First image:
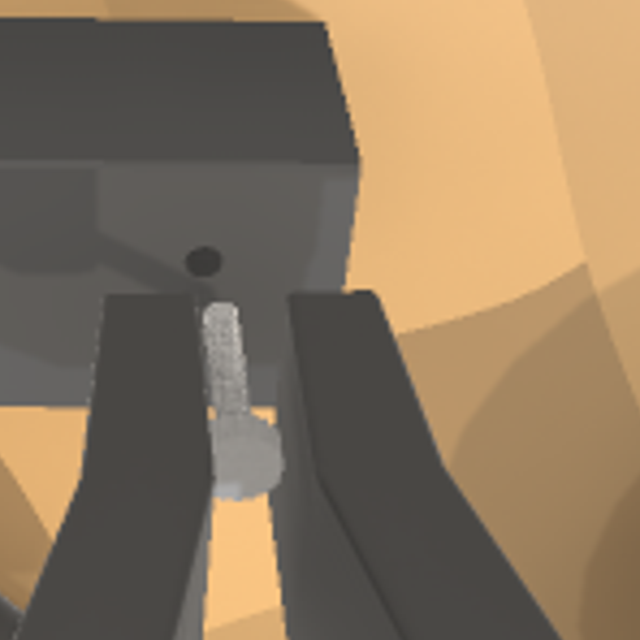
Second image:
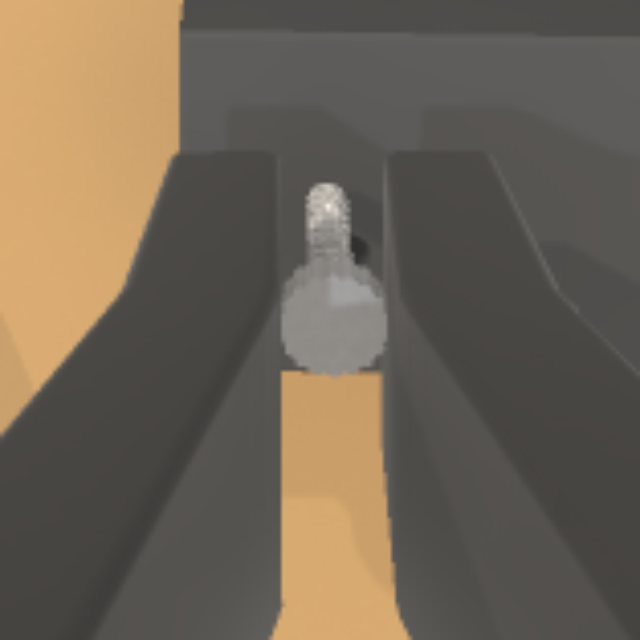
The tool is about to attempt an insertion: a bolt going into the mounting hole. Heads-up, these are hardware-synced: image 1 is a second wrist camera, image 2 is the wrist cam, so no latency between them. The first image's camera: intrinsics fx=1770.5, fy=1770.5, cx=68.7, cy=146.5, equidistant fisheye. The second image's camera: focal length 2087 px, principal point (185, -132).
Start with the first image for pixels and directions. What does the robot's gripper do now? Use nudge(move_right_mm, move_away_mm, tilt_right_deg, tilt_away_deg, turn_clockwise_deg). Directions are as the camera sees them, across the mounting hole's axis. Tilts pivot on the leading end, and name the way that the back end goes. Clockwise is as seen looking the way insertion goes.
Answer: nudge(-0.9, -5.0, 0, 0, 0)
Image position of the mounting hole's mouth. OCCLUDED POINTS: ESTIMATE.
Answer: (203, 262)
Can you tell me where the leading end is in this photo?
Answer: (220, 314)
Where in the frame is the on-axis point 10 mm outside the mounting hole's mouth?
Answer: (212, 339)
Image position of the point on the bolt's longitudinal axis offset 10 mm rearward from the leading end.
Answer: (229, 392)
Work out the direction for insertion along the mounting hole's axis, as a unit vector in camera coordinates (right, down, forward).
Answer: [-0.01, -0.56, 0.83]
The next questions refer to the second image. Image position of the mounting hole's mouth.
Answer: (348, 254)
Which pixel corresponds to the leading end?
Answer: (327, 201)
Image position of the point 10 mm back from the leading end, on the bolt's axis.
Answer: (330, 263)
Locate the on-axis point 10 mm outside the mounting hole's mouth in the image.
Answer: (353, 319)
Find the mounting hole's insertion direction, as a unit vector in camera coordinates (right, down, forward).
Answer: [0.04, -0.27, 0.96]
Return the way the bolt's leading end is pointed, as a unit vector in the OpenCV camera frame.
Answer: [0.04, -0.27, 0.96]
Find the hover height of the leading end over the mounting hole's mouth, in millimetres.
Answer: 1.1
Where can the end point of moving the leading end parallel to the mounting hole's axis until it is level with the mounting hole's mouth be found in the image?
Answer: (326, 194)
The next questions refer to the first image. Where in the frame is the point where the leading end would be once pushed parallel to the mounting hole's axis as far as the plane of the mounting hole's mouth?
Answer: (219, 306)
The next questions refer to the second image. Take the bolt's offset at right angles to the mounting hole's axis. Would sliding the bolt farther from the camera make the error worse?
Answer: No
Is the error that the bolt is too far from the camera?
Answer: No
